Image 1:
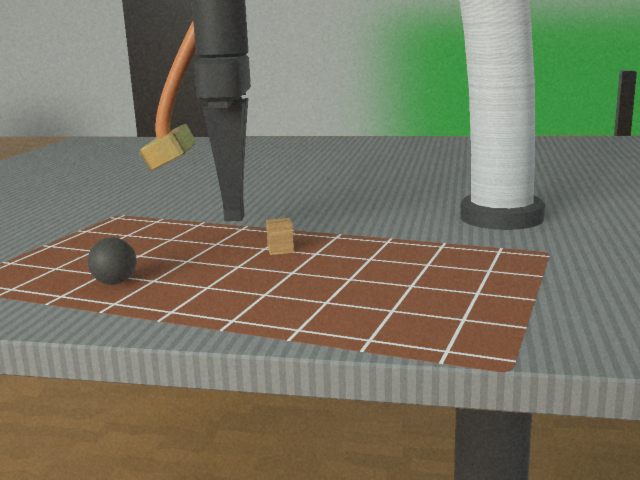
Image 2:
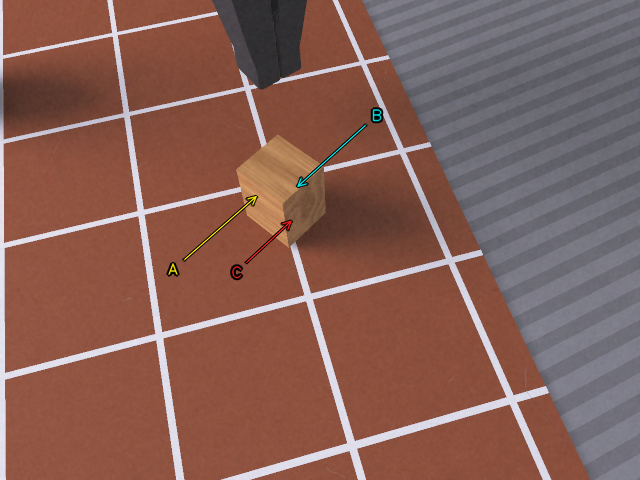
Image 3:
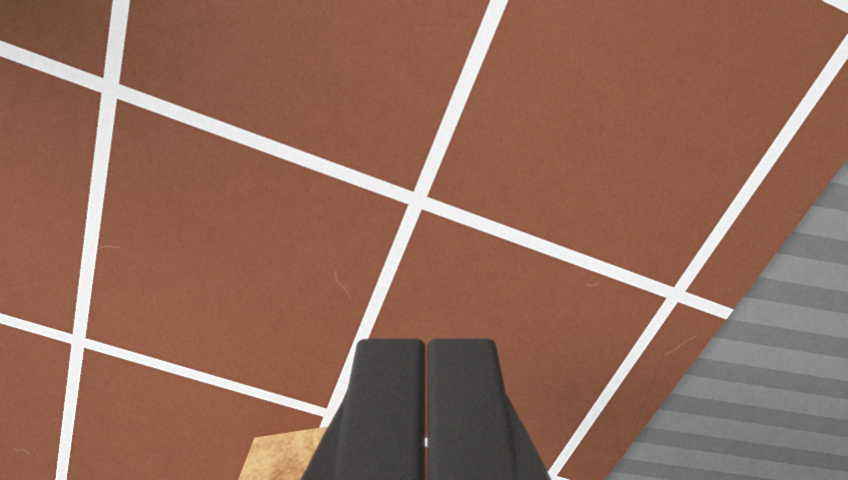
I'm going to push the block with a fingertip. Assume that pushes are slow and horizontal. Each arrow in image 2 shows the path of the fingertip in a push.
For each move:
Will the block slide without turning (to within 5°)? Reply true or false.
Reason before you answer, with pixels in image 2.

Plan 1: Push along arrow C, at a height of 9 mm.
Center of mass: (283, 192)
Path: (246, 262) to (290, 221)
Looking along the push, its line passes 8 mm right of the center of mass.
Pushing on the right turns it counterclockwise.
Answer: false
